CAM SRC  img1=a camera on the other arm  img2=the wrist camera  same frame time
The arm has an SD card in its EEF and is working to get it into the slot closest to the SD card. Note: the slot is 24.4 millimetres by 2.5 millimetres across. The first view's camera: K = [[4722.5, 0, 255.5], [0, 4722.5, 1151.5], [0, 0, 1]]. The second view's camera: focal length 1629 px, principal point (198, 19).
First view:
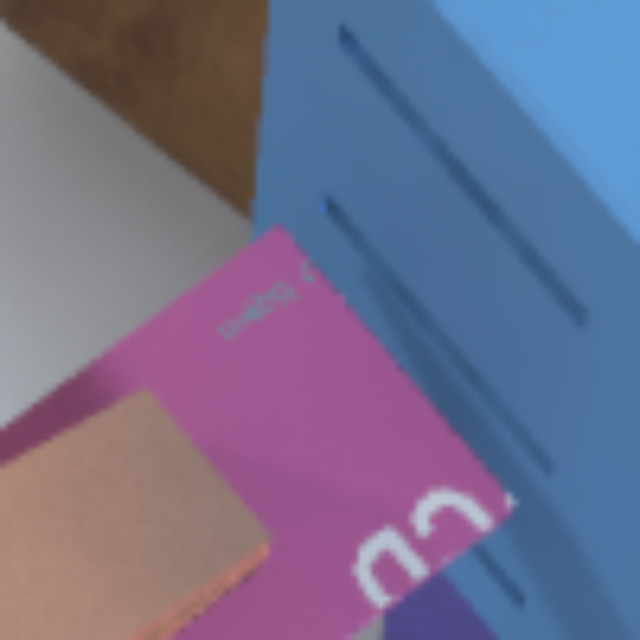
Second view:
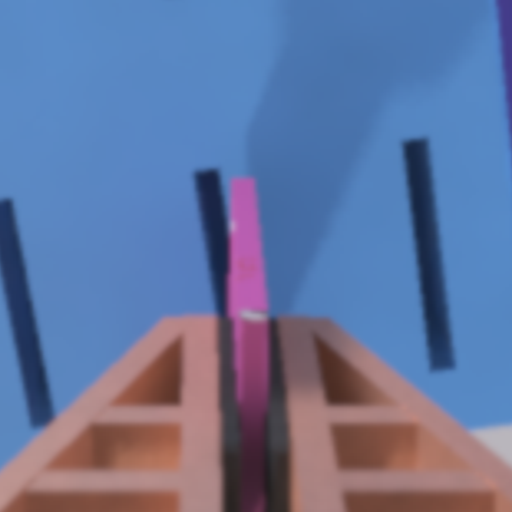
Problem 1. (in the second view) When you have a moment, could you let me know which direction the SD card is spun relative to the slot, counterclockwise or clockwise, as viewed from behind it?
Clockwise

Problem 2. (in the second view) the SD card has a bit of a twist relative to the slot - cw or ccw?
cw

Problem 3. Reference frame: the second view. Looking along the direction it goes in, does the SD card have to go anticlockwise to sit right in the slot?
Yes

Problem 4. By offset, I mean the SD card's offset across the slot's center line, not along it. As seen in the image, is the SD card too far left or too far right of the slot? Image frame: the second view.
Too far right

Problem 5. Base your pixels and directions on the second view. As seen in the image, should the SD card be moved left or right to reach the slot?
Left

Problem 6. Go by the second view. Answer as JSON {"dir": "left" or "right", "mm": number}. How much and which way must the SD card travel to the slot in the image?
{"dir": "left", "mm": 1}

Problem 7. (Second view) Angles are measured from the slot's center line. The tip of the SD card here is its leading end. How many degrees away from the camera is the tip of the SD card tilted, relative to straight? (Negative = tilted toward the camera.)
3.7°

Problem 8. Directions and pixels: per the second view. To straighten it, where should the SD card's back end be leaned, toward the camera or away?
It should be leaned away from the camera.

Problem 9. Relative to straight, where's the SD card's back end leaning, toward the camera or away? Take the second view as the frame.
It's leaning toward the camera.
